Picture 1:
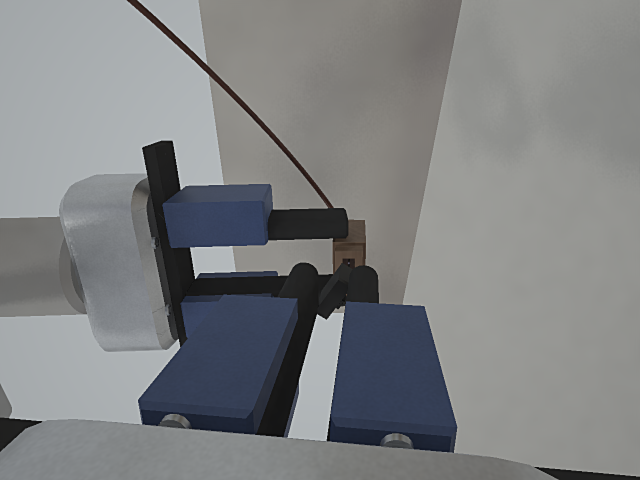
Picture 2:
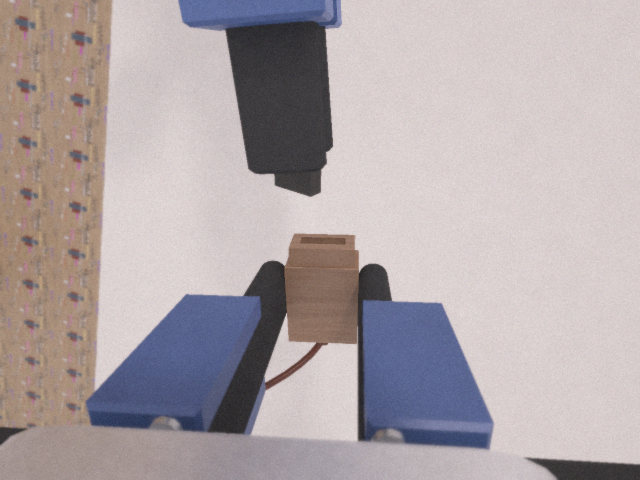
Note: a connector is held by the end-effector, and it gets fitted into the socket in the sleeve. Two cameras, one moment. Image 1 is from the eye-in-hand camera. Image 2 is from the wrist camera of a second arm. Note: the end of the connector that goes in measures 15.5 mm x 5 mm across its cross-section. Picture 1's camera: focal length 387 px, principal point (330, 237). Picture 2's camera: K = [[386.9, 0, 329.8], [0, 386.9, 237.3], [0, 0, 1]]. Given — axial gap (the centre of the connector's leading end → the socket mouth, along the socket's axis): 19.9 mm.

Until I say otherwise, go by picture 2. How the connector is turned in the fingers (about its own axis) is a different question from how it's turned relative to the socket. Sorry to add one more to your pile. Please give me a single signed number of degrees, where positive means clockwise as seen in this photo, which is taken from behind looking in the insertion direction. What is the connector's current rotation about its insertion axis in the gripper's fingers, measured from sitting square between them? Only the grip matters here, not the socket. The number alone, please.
31
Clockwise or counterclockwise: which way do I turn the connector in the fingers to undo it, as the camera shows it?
counterclockwise
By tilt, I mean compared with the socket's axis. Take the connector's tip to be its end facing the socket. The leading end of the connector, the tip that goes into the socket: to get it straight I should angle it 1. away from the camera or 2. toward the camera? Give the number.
2
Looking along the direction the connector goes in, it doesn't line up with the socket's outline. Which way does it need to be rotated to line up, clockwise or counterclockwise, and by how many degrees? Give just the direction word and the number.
counterclockwise 33
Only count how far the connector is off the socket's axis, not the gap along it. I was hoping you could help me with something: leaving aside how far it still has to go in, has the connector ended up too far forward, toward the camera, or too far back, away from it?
forward
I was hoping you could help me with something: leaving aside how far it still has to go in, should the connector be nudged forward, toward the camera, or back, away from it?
back
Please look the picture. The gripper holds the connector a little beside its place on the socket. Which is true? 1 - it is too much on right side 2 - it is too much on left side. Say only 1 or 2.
2
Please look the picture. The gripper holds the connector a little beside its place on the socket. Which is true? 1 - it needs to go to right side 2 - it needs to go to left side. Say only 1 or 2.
1
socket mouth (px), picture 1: (348, 274)
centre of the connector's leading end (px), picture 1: (336, 279)
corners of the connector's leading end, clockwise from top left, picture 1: (342, 262), (352, 268), (332, 296), (321, 290)
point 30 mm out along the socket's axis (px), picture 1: (346, 310)
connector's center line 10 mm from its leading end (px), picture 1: (333, 293)
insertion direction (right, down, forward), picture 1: [0.07, -0.37, 0.93]
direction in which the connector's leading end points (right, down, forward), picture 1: [0.13, -0.40, 0.91]
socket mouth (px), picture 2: (322, 240)
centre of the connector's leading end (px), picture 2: (297, 189)
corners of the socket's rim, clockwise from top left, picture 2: (301, 237), (345, 238), (345, 244), (299, 243)
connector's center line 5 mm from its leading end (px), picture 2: (297, 174)
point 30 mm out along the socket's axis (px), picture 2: (321, 156)
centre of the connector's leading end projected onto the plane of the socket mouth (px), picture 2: (299, 245)
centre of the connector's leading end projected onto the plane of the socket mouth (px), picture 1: (339, 258)
